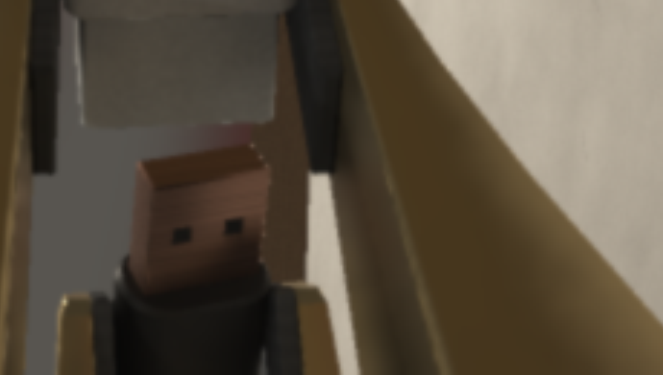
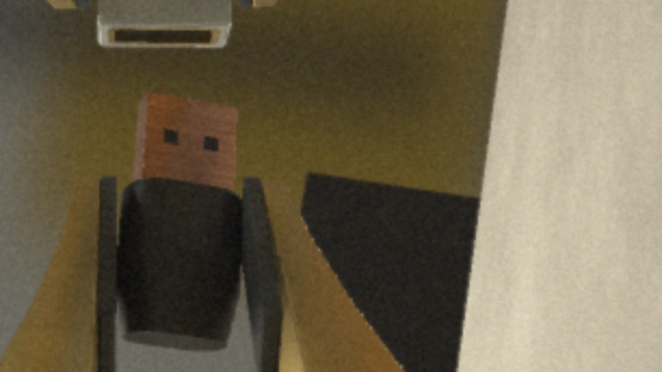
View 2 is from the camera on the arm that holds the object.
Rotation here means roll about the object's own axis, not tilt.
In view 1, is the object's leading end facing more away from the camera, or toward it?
Toward
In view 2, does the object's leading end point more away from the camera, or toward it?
Away
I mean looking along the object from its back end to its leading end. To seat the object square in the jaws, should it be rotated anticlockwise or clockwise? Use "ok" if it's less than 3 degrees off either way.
Anticlockwise
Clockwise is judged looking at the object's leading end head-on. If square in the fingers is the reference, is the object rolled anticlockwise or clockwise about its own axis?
Anticlockwise
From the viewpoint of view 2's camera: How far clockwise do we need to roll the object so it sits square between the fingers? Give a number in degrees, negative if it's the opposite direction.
-16
